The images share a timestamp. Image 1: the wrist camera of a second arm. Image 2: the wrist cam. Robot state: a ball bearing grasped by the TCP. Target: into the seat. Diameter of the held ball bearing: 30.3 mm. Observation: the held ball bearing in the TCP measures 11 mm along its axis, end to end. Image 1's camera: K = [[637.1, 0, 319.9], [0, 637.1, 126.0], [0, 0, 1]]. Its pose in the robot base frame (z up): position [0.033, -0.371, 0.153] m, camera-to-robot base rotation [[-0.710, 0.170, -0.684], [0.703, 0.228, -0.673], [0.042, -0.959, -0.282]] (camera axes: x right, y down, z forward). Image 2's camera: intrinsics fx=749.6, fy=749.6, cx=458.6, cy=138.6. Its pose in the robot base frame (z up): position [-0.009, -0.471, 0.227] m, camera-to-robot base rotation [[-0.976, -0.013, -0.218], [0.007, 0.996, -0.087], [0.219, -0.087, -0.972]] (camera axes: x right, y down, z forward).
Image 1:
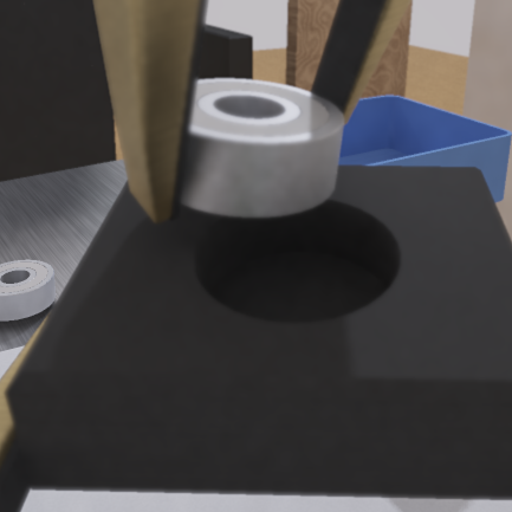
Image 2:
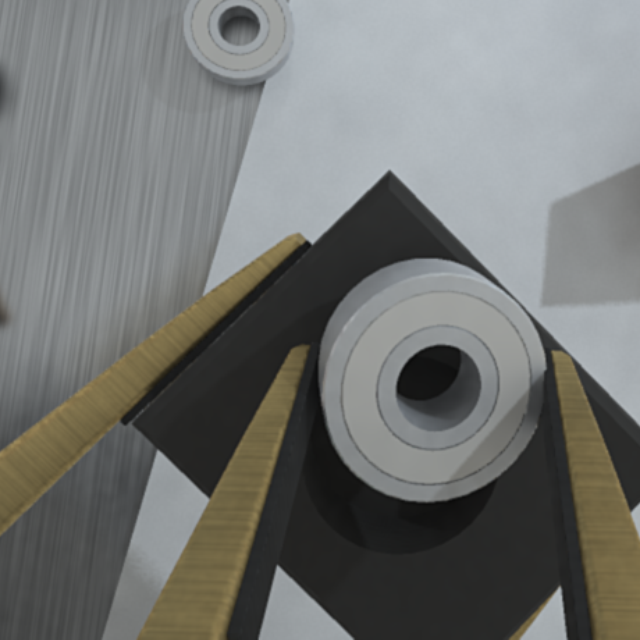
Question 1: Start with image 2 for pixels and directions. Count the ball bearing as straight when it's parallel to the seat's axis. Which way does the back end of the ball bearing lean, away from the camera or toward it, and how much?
Away from the camera, 2 degrees.

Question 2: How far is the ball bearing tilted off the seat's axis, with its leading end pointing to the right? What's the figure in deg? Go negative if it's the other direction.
-8

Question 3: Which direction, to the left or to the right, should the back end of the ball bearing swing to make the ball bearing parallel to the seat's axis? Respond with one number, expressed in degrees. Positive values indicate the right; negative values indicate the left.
-8

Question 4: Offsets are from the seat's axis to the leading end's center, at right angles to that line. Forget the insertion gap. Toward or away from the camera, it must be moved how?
Away from the camera

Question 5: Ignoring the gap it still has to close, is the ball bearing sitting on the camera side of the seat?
Yes
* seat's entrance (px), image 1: (297, 250)
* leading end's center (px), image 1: (243, 172)
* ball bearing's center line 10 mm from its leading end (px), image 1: (248, 115)
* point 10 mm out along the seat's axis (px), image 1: (297, 193)
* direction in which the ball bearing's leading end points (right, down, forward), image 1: [-0.12, 0.93, 0.34]
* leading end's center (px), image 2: (423, 361)
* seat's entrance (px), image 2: (402, 454)
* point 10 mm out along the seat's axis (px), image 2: (403, 484)
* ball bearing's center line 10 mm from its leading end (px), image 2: (436, 384)
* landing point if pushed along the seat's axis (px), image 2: (421, 350)
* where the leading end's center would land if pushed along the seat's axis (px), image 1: (245, 202)

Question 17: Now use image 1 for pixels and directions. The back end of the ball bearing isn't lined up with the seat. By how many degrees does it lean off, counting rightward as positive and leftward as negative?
+7°

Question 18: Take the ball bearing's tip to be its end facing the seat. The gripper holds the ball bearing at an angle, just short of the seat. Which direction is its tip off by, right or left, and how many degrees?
Left, 7 degrees
